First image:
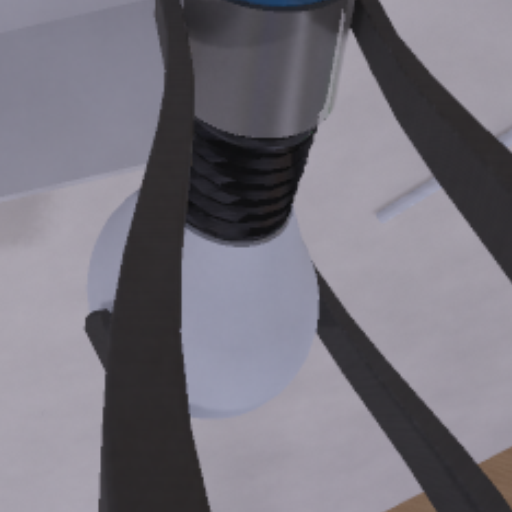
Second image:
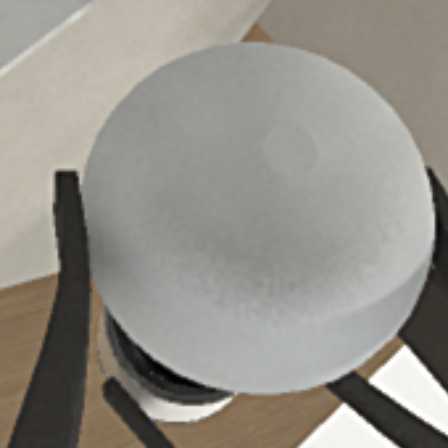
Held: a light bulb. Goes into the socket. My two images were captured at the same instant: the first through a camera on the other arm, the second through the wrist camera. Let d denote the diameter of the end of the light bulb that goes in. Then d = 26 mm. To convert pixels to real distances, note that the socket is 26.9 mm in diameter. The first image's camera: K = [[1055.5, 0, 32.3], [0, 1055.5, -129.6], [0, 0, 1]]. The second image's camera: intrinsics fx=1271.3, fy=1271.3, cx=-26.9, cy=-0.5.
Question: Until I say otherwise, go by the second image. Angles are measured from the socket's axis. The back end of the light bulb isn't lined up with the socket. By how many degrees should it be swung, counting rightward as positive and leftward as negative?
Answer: -3°
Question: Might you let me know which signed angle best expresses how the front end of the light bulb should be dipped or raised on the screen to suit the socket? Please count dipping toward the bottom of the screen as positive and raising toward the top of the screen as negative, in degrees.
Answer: -4°
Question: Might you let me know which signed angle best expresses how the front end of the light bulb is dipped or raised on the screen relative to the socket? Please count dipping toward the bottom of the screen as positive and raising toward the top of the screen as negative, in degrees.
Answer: +4°
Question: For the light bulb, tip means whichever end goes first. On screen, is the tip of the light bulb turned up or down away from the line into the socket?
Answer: down
